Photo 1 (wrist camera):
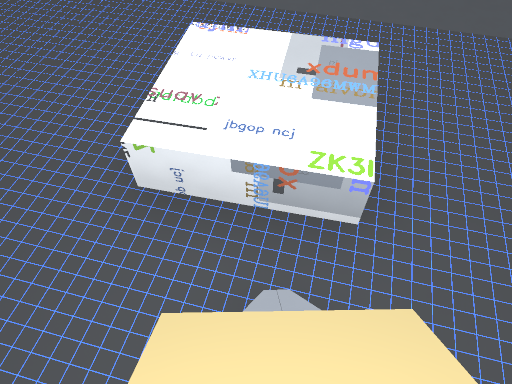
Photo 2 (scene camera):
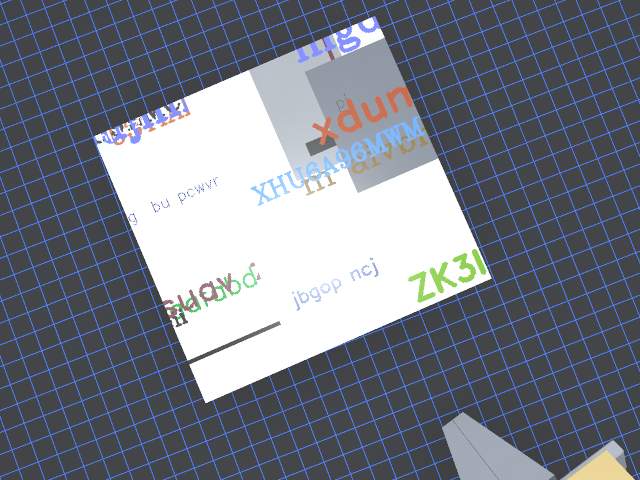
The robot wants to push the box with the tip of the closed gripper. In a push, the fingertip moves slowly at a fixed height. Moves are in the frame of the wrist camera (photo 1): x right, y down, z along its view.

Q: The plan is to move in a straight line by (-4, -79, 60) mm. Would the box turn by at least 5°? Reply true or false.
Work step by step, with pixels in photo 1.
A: The push goes from (276, 306) to (264, 148).
In photo 1, it goes mostly up.
The center of mass is at (264, 110). Projected to the push's height, it's at (264, 122).
The push's line passes through the center of mass.
Pushing up, through the center of mass, slides it with almost no turn.
Answer: false
